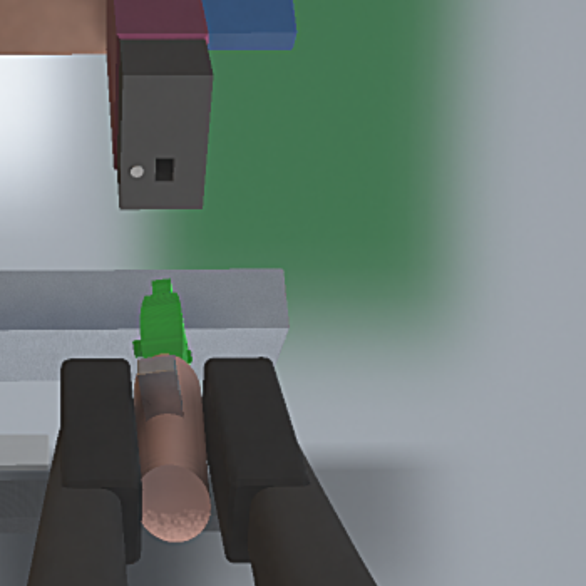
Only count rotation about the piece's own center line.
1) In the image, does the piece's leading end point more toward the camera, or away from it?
Away
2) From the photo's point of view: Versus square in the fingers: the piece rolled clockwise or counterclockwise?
Counterclockwise
